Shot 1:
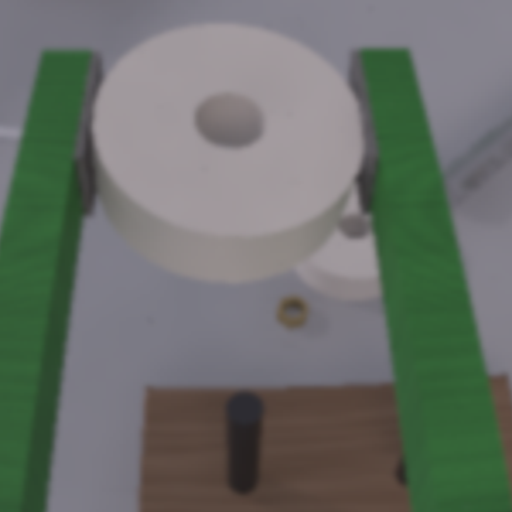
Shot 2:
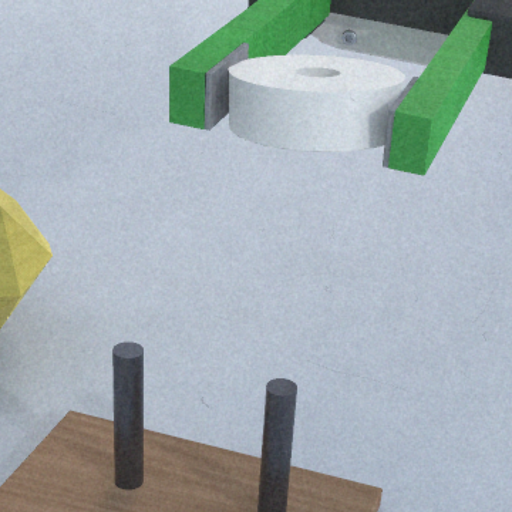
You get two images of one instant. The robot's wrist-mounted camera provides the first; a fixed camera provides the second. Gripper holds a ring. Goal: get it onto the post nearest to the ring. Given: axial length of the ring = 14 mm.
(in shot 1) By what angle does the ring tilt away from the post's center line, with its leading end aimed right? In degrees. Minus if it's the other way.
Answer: -5
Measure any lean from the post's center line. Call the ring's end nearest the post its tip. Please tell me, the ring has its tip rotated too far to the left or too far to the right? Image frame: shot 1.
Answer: Too far to the left.
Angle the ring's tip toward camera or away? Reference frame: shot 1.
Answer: toward
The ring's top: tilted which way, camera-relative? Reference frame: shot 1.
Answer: Toward the camera.
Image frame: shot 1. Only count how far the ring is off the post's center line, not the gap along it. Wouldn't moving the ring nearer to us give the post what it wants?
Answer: Yes
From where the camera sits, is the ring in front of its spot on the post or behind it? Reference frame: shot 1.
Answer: behind
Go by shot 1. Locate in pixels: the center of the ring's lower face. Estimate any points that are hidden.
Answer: (222, 172)
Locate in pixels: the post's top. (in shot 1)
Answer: (245, 407)
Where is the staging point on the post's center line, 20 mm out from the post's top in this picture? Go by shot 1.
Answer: (246, 368)
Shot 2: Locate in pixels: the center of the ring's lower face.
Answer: (316, 128)
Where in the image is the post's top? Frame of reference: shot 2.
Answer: (281, 386)
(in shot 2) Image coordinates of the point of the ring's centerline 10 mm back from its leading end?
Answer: (317, 88)
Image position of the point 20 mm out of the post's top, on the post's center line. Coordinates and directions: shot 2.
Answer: (286, 327)
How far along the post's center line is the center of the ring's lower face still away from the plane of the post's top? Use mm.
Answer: 80.9 mm
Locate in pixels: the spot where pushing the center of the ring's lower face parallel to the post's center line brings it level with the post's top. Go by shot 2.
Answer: (292, 398)
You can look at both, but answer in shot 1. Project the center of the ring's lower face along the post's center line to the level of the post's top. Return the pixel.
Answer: (224, 391)
